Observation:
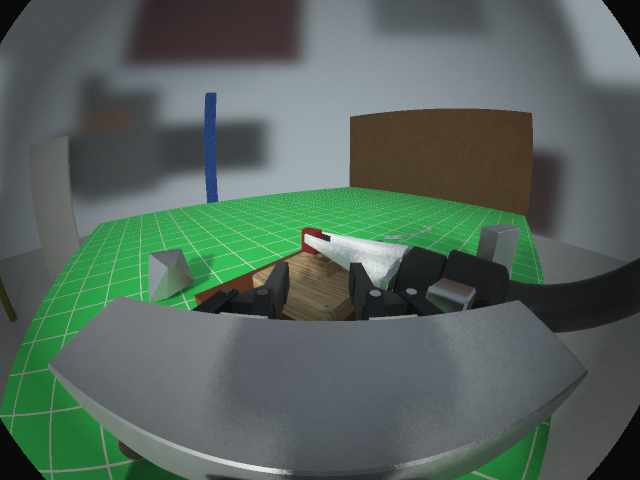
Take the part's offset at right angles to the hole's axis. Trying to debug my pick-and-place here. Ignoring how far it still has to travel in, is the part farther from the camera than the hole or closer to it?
Farther
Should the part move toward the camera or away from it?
toward
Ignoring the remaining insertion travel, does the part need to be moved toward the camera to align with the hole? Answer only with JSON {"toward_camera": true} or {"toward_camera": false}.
{"toward_camera": true}
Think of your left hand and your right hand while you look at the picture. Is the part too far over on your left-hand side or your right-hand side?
It's too far over on the left-hand side.
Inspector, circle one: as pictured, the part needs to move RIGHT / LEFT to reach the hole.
Right
